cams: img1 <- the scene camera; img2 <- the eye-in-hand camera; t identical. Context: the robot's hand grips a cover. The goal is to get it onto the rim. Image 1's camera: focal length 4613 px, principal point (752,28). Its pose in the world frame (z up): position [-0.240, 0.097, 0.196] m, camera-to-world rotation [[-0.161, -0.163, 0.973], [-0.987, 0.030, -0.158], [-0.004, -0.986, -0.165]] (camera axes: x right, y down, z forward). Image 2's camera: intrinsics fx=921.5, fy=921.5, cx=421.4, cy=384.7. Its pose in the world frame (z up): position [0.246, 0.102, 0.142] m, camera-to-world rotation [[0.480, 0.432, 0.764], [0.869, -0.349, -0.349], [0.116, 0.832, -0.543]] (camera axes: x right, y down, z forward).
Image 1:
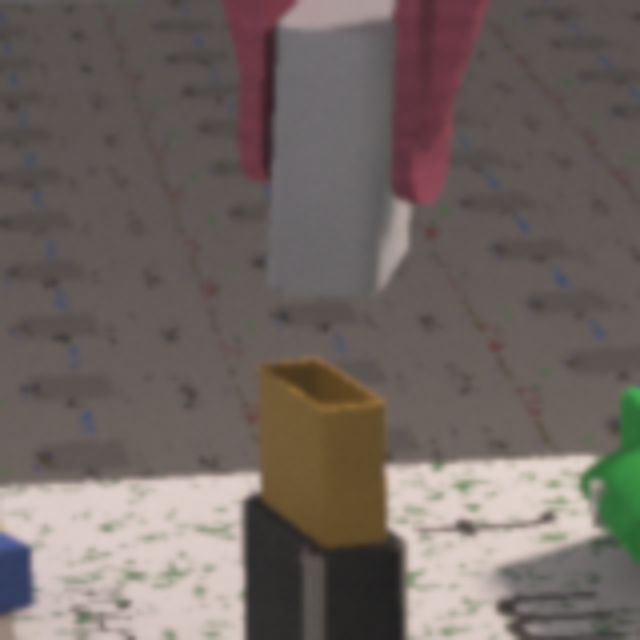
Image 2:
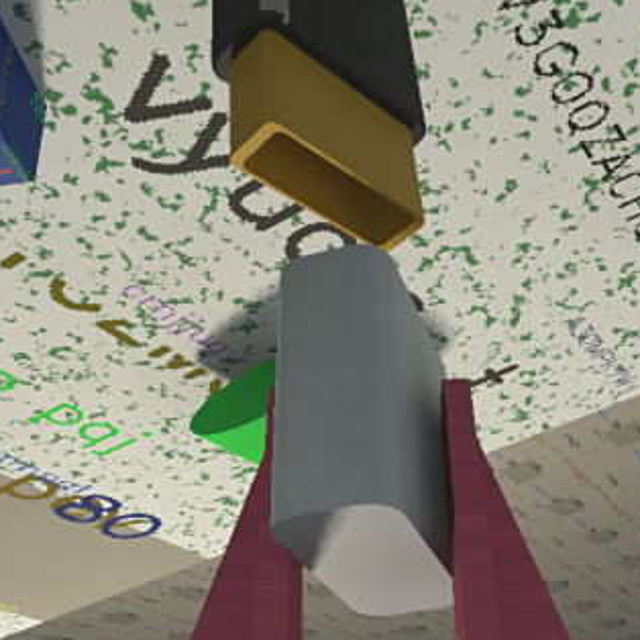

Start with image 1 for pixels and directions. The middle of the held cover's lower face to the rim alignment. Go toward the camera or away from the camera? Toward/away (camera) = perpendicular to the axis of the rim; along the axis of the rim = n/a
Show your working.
Image 1: leading end at (339,267), rim at (320,383)
Image 2: leading end at (369,326), rim at (332,193)
Let g be the gap along the axis, d the offset away from image 1's camera, and s the offset to the right in image 1
s ≈ 2.6 mm
In image 1 it looks 14.5 mm out along the axis: 0.97 g + 0.24 d = 14.5
In image 2 it looks 17.2 mm out along the axis: 0.71 g + 0.64 d + 0.31 s = 17.2
Solving: g = 11.9 mm, d = 12.4 mm
Final answer: Toward

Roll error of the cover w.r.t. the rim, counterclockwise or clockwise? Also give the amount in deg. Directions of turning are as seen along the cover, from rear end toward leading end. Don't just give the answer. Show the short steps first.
Across its leading end, its midline runs from (283,263) to (394,271)
Matched to the rim, that would run from (286,270) to (391,265)
So it's rolled about 28° clockwise
Final answer: Clockwise, 28 degrees

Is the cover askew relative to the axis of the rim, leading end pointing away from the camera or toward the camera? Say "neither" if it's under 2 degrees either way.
neither

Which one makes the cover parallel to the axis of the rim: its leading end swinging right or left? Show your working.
Leading end at (339,267)
30 mm back along its center line: (349,34)
If it were straight, that would be at (334,33)
The difference has a component of 14.8 px right
At about 8.01 px/mm, that's 14.8 / 8.01 = 1.8 mm
Its rear end leans asin(1.8 / 30) = 3° that way, so its leading end points left
Final answer: Right

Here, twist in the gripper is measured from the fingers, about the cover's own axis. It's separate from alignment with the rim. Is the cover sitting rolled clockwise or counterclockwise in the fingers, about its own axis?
Counterclockwise
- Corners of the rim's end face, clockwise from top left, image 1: (254,363), (317,357), (388,403), (322,410)
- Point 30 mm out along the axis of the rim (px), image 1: (315,145)
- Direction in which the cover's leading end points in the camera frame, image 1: [-0.06, 0.98, 0.18]
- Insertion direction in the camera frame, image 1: [0.00, 0.99, 0.17]
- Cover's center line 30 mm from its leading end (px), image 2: (375,540)
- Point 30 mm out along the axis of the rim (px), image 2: (350,392)
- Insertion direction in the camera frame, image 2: [-0.12, -0.83, 0.54]
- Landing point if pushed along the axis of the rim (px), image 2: (361,257)
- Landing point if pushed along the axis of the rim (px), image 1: (340,358)

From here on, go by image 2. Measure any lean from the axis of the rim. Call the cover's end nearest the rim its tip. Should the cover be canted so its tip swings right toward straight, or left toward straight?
Left

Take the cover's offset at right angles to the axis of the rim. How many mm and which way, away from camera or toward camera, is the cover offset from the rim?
12.6 mm away from the camera.
